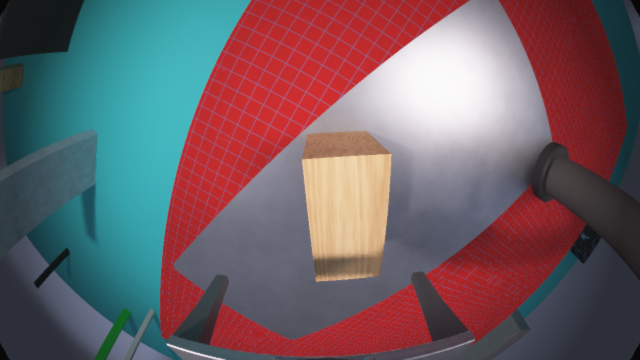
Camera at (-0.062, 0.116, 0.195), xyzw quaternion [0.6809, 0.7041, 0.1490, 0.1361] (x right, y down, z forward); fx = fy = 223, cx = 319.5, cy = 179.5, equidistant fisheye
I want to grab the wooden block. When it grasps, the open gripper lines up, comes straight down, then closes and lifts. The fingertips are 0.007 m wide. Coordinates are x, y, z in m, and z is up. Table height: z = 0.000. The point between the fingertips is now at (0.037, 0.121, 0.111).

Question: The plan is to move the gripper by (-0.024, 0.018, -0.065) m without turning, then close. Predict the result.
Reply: It's held firmly, and lifts cleanly.

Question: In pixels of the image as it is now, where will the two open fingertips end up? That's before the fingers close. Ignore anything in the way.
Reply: (271, 194) and (411, 191)

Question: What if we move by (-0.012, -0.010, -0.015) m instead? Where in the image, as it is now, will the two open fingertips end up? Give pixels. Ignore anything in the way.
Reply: (216, 245) and (393, 245)

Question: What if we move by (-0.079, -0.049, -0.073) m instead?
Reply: (189, 122) and (330, 113)

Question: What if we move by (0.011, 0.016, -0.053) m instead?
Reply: (270, 240) and (404, 236)

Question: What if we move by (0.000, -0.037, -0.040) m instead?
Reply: (200, 233) and (344, 236)
